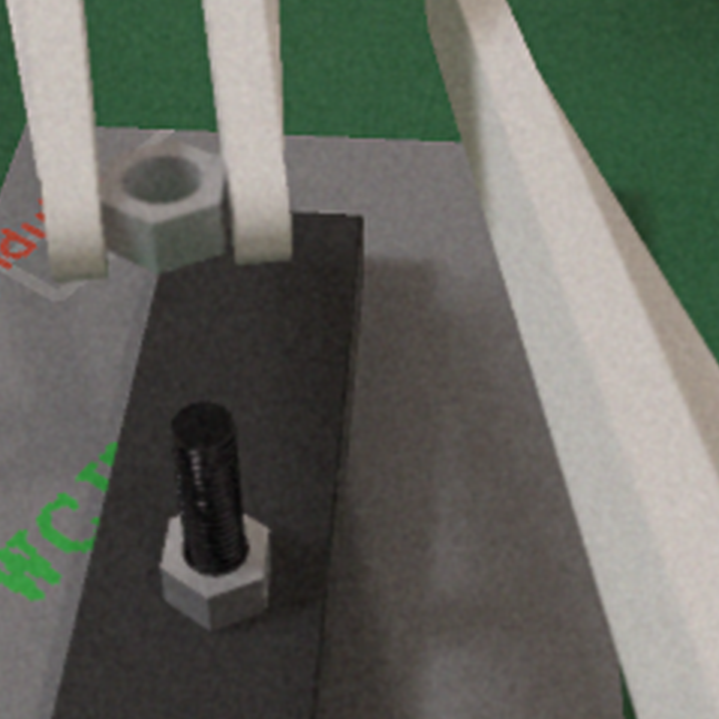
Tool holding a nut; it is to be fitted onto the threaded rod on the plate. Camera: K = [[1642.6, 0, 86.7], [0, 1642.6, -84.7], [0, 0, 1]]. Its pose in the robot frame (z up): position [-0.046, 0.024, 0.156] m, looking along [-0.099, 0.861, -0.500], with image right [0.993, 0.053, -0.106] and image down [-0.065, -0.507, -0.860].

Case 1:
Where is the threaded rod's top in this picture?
[202, 424]
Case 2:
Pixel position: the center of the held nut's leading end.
[168, 231]
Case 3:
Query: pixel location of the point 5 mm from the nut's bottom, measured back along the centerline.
[162, 180]
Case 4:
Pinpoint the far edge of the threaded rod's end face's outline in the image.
[200, 400]
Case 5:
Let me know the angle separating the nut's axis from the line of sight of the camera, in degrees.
52°
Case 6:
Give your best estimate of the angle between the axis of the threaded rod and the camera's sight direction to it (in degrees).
43°
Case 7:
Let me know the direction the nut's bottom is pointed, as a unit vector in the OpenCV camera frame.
[0.10, 0.89, 0.45]
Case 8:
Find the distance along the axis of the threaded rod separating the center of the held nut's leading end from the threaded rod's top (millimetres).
26.6 mm
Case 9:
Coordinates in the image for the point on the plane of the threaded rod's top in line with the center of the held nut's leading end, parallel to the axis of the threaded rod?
[192, 462]
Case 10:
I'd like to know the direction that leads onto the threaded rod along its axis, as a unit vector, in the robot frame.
[0.00, 0.00, -1.00]
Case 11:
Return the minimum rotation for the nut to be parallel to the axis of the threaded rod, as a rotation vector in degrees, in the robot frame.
[3, 0, 0]
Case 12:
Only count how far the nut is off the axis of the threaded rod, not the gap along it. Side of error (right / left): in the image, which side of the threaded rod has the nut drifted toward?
Left
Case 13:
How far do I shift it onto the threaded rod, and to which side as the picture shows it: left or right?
1.2 mm to the right
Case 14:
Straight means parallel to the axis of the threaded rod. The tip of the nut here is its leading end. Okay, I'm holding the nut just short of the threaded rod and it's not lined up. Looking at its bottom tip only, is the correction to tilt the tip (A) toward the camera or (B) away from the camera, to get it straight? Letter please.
B
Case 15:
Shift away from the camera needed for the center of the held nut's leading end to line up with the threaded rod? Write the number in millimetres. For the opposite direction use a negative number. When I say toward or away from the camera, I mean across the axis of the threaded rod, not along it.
4.2
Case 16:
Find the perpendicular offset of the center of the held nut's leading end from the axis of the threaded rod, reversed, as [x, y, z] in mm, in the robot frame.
[0.9, 4.3, 0.0]
